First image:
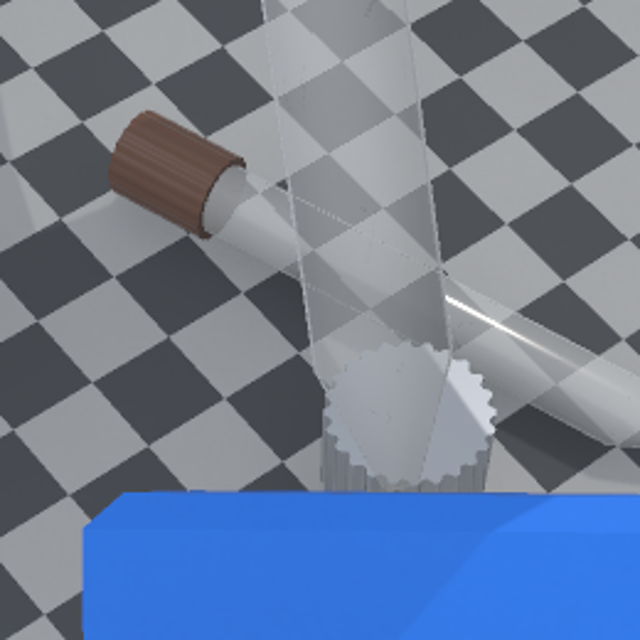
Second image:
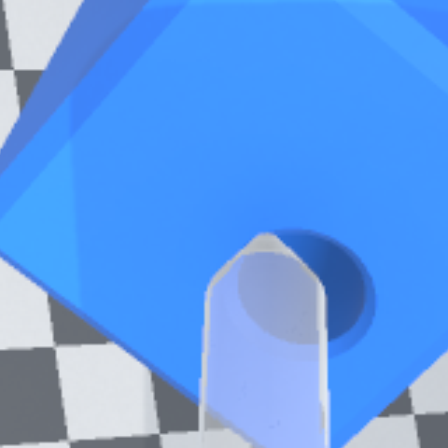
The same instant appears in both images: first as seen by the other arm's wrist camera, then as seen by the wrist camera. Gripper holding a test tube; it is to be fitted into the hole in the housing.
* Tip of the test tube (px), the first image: (401, 488)
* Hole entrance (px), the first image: (328, 492)
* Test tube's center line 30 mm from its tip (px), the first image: (343, 66)
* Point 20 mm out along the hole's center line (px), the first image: (328, 218)
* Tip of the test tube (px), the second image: (266, 245)
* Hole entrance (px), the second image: (299, 296)
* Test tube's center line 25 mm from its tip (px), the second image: (263, 416)
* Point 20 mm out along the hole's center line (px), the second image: (261, 425)
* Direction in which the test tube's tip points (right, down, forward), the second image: [-0.02, -0.63, 0.78]
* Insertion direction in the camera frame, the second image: [0.14, -0.60, 0.79]
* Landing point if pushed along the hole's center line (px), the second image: (267, 243)
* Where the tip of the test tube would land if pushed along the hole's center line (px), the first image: (400, 492)
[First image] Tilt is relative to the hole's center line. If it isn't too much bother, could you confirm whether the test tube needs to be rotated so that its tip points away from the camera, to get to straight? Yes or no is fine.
No
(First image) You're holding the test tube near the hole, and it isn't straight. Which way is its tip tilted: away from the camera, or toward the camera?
away
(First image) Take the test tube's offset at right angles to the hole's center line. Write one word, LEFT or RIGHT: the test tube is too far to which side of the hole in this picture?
RIGHT
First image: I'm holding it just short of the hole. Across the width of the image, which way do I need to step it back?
To the left.
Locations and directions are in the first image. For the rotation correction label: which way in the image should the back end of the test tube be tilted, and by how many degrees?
Right, 8.1°
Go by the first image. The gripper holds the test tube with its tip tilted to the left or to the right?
The tip is tilted to the right.
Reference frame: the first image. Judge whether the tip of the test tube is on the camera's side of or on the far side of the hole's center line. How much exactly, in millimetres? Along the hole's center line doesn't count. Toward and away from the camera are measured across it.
Camera's side, 2.3 mm
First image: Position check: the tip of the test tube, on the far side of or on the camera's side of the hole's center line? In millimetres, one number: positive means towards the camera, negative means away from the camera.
+2.3
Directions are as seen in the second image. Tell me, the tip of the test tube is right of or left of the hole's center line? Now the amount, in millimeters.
Left, 4.1 mm
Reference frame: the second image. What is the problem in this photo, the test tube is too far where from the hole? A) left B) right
A
